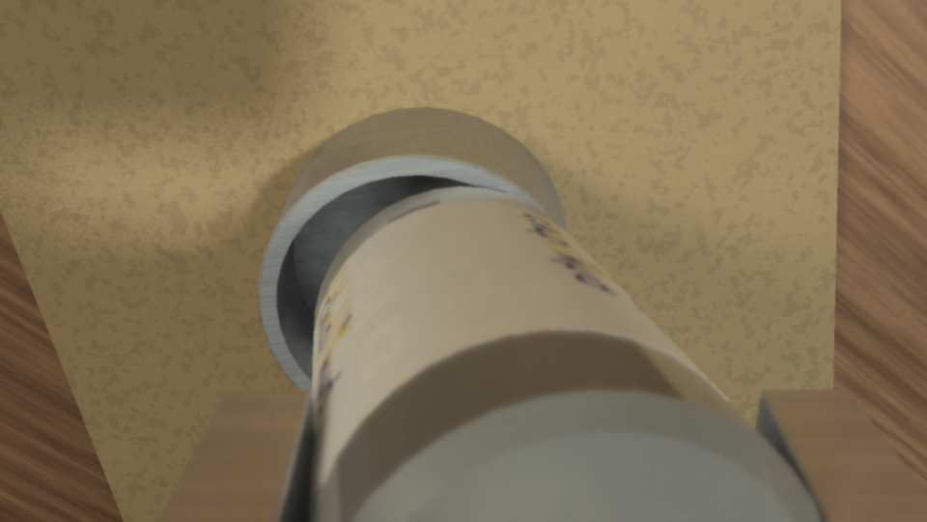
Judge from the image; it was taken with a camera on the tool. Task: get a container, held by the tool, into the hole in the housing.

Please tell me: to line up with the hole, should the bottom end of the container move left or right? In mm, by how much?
5.2 mm left
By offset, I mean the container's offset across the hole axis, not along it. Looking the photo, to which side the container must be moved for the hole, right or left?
Left
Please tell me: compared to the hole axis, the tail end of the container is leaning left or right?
right
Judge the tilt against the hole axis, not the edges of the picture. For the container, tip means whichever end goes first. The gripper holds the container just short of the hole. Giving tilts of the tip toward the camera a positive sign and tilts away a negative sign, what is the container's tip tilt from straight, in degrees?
-10°
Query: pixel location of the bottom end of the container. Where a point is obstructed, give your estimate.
(457, 322)
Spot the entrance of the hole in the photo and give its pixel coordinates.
(419, 308)
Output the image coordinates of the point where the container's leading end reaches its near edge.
(461, 199)
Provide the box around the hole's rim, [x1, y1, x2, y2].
[277, 175, 562, 426]
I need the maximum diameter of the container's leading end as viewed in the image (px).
253
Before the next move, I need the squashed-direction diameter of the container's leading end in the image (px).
234
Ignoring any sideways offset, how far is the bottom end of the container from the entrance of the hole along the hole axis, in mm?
3.7 mm
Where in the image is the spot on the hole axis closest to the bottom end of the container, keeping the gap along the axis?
(418, 322)
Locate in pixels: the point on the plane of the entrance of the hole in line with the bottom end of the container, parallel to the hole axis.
(457, 309)
